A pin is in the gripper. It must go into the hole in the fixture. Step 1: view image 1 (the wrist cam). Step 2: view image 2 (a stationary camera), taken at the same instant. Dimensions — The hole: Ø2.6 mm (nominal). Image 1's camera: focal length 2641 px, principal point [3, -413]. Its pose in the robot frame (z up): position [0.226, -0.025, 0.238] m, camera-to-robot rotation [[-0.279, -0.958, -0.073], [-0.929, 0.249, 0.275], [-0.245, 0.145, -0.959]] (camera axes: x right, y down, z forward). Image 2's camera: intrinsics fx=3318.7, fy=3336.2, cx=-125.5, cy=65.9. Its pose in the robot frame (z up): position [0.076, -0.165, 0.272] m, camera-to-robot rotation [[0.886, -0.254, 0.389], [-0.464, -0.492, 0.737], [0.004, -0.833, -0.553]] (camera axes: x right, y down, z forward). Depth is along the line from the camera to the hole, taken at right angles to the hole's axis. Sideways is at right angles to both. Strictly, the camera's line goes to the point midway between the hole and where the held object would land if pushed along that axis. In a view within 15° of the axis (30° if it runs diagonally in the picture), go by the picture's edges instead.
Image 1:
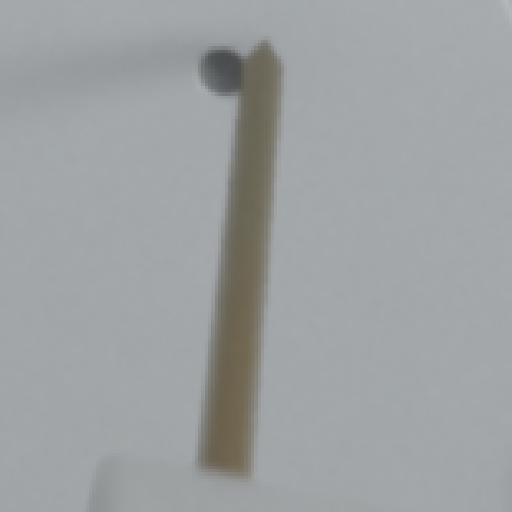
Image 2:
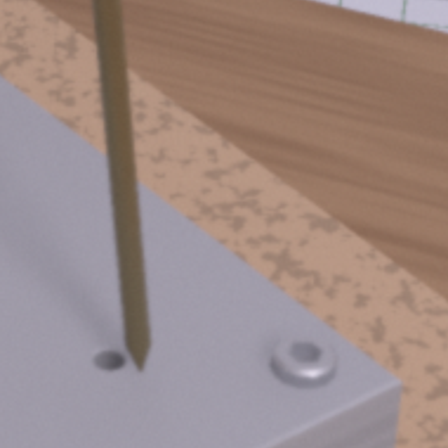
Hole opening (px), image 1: [222, 74]
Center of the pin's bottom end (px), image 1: [265, 41]
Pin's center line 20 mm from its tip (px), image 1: [245, 245]
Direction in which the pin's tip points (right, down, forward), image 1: [0.14, -0.29, 0.95]
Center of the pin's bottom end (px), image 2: [140, 371]
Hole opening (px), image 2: [109, 358]
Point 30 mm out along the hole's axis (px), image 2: [126, 38]
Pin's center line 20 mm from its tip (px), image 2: [123, 186]
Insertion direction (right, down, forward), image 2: [0.00, 0.83, 0.55]
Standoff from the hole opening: 0 mm
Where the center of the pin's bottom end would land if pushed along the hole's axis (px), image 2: [140, 372]
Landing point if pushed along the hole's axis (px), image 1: [265, 40]
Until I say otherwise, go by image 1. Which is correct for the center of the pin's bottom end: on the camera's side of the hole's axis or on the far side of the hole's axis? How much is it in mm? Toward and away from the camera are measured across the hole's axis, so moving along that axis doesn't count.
3 mm to the camera's side
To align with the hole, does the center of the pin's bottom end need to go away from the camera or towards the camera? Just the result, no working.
Away
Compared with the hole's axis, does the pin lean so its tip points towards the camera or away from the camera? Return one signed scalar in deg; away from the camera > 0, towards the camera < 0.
-5
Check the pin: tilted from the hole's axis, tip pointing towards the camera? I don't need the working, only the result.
Yes
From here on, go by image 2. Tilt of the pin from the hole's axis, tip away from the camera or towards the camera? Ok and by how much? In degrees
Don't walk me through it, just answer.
8° away
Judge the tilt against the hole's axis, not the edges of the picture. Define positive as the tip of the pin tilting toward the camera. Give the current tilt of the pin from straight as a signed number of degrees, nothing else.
-8
